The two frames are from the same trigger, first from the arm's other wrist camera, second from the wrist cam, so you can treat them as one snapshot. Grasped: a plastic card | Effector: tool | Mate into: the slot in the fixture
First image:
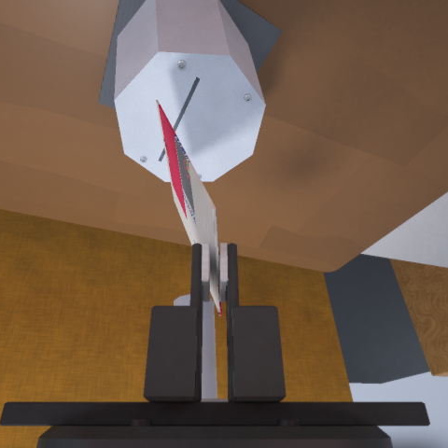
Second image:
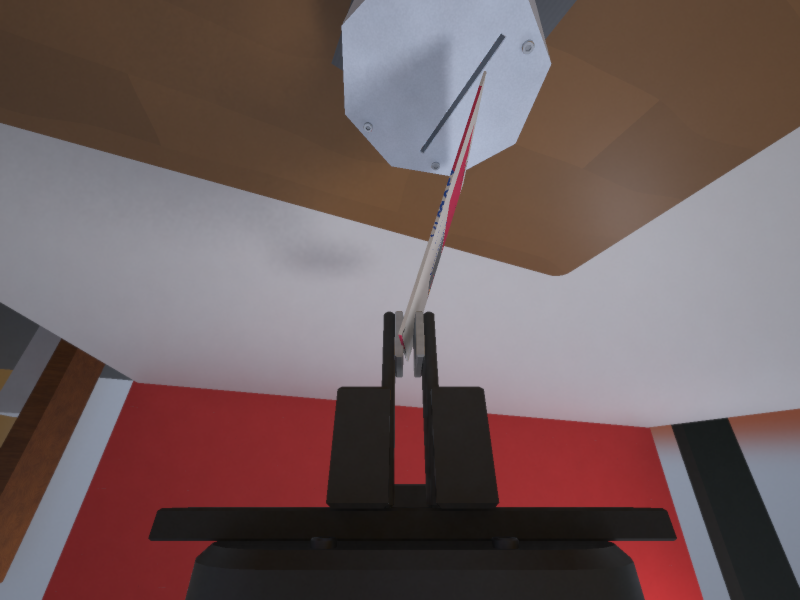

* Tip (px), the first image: [166, 156]
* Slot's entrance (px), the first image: [176, 125]
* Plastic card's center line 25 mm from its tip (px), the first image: [177, 181]
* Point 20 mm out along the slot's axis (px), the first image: [178, 150]
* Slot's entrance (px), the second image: [456, 103]
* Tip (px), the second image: [471, 138]
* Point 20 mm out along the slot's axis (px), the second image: [454, 130]
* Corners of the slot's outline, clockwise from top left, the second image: [500, 34], [504, 38], [423, 152], [420, 150]
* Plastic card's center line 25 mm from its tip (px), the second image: [454, 191]
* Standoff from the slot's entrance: 2.39 cm
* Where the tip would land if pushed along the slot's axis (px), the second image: [471, 104]
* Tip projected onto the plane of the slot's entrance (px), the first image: [164, 125]

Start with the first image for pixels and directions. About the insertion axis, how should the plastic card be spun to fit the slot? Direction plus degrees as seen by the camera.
CW 29°

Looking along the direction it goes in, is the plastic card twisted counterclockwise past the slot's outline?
Yes.

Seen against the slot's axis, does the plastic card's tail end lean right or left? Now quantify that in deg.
11° right

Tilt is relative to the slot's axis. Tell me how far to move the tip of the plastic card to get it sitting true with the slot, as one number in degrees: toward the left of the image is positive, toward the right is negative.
-11°

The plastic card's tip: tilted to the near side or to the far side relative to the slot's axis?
Far side
